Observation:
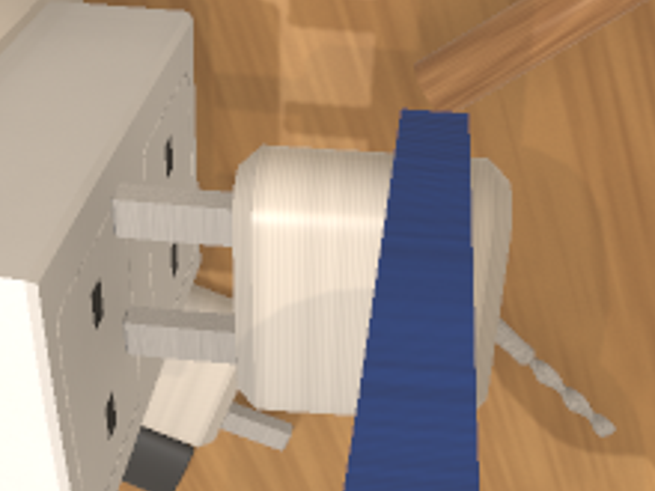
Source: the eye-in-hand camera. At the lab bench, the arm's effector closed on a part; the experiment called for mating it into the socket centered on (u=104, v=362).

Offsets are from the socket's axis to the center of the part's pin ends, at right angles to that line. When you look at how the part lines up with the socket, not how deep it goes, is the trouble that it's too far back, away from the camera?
No
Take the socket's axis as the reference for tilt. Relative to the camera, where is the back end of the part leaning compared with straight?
Away from the camera
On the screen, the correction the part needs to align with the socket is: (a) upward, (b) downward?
(b) downward
